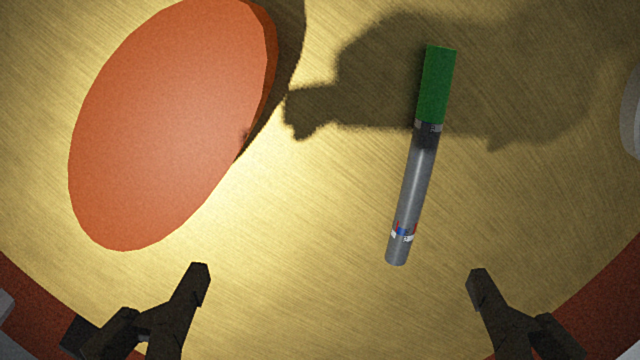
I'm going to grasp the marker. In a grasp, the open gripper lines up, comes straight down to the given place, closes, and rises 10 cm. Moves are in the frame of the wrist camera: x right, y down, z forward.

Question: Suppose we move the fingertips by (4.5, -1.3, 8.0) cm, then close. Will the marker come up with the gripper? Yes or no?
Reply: Yes
